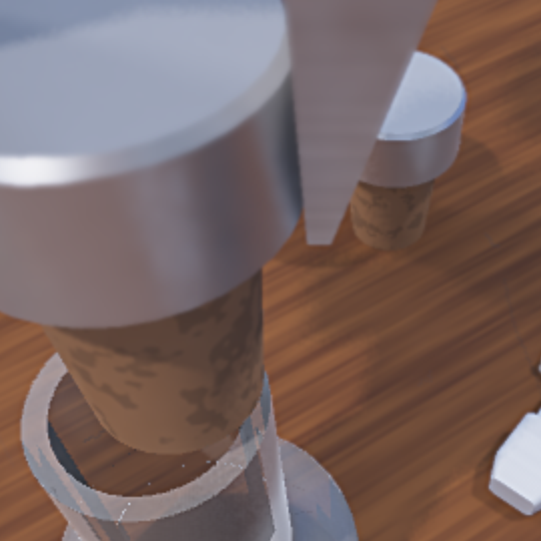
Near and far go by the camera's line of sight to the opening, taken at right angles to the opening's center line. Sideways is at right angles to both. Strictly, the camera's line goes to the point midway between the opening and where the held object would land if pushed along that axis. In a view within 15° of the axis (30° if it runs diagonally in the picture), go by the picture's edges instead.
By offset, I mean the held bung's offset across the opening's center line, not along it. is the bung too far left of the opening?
no
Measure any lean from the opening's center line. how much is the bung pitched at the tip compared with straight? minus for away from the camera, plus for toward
+3.2°
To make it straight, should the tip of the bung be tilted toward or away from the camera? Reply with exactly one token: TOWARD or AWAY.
AWAY
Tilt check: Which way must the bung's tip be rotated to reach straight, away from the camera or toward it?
The tip must be rotated 3.2° away from the camera.
